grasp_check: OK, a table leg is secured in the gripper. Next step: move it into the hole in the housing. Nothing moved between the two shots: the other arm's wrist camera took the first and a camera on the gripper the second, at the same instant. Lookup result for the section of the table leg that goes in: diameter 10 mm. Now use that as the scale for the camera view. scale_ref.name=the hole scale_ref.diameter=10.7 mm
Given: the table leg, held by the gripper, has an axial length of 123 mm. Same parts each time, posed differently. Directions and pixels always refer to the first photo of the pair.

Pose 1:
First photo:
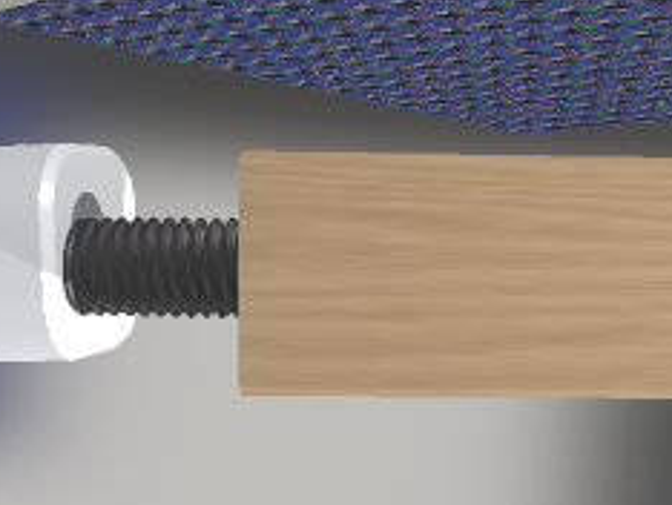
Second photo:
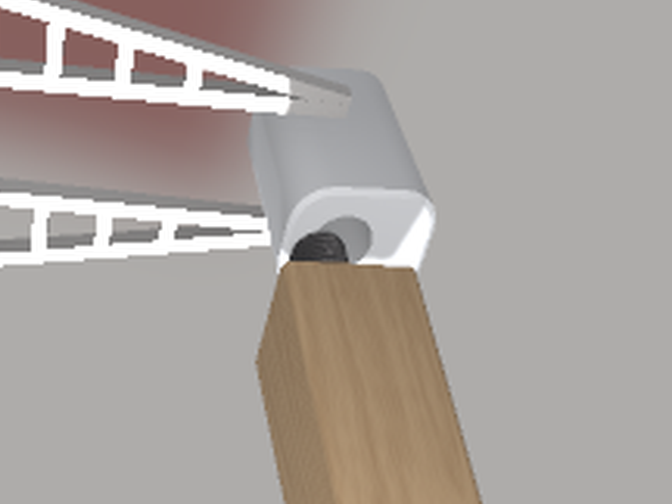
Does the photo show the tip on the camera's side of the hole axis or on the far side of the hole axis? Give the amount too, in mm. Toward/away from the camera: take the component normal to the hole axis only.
camera's side, 4.0 mm

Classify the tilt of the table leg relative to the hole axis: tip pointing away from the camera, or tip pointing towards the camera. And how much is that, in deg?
0°

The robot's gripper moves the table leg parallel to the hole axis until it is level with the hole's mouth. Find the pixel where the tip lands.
(75, 266)

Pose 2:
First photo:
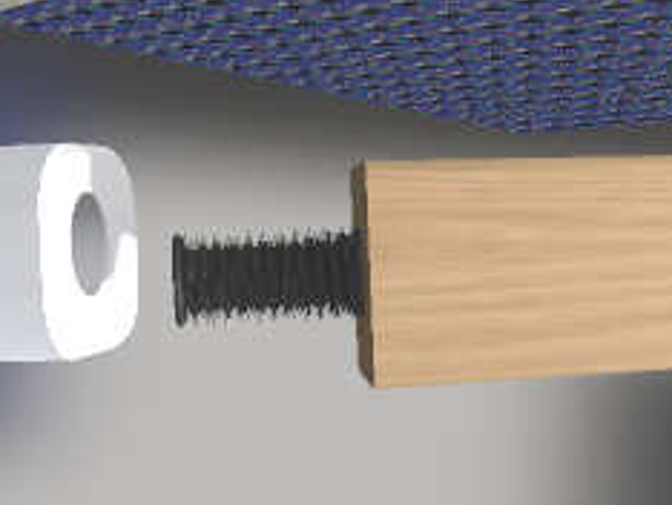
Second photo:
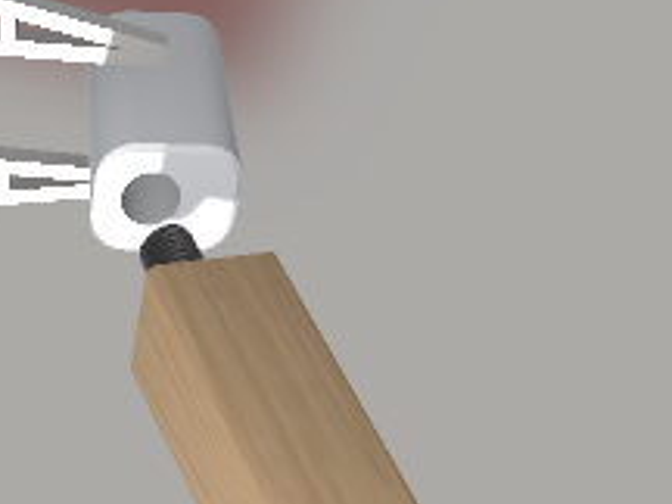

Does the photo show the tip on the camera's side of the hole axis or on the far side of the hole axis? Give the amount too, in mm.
far side, 2.8 mm

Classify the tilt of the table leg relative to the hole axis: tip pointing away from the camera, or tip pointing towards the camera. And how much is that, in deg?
towards, 15°

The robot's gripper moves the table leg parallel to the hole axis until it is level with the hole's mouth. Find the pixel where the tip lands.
(100, 283)

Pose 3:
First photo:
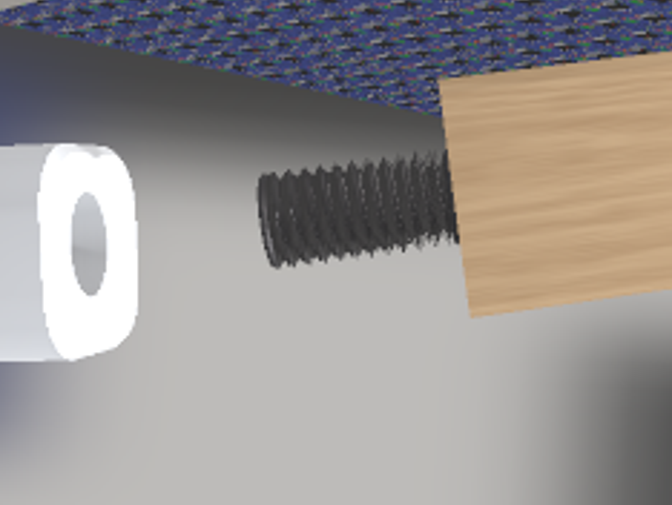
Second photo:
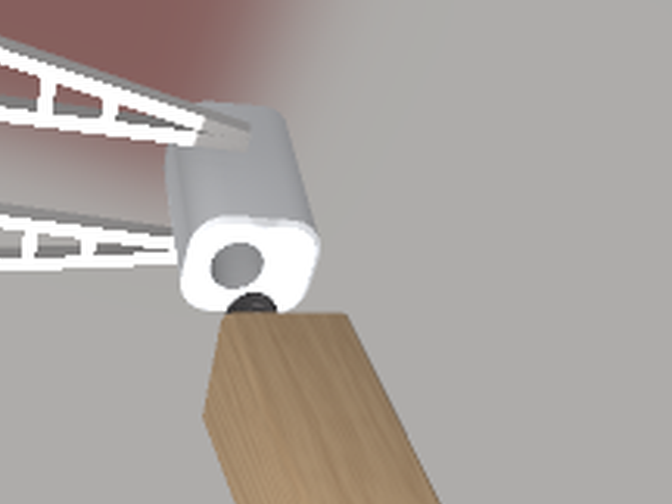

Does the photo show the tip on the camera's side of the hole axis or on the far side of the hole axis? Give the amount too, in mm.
camera's side, 0.1 mm

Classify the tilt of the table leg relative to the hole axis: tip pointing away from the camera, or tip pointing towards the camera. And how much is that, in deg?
towards, 5°

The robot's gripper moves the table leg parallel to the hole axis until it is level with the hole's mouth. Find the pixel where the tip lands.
(88, 228)

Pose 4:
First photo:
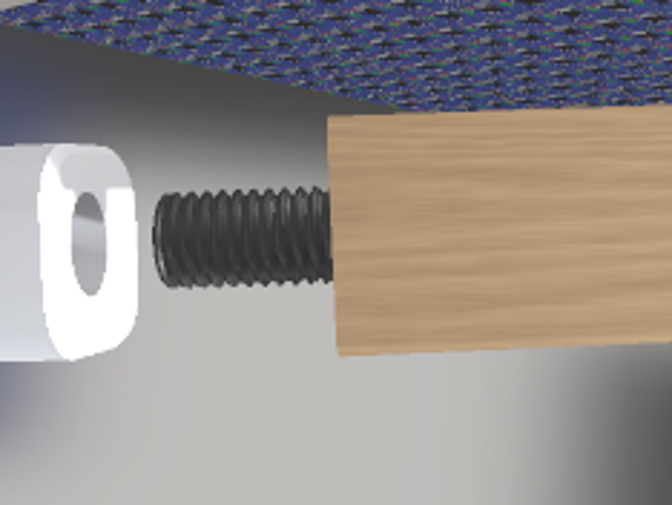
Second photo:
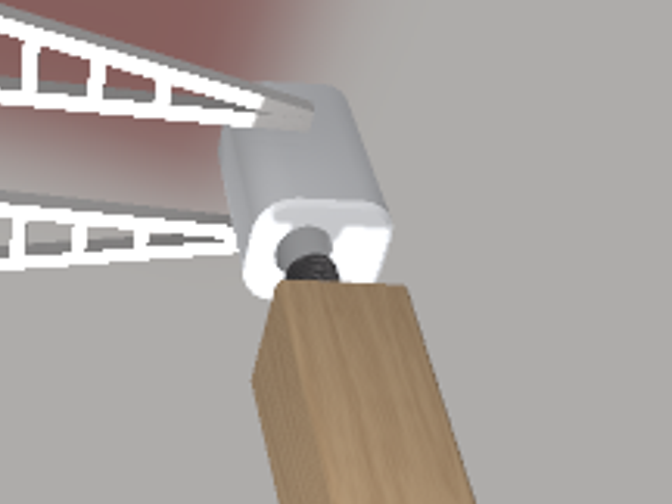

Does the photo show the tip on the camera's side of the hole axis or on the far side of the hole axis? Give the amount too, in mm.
0.0 mm

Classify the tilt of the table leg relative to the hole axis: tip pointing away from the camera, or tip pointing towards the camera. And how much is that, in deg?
0°

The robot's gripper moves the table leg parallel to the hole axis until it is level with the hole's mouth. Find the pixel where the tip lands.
(89, 244)
